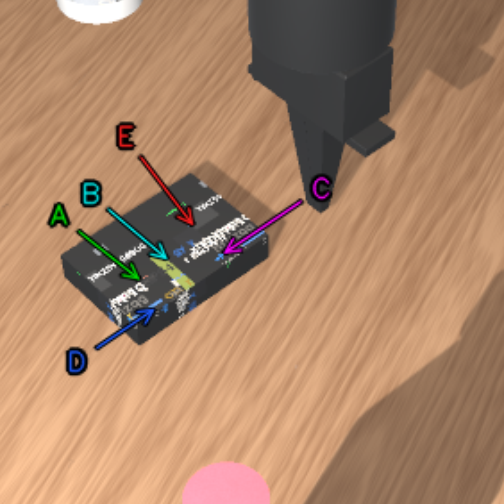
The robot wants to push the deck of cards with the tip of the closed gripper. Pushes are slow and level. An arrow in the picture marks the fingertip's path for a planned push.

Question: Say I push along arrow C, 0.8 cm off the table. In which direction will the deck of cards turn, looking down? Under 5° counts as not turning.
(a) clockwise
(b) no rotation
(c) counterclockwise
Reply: a
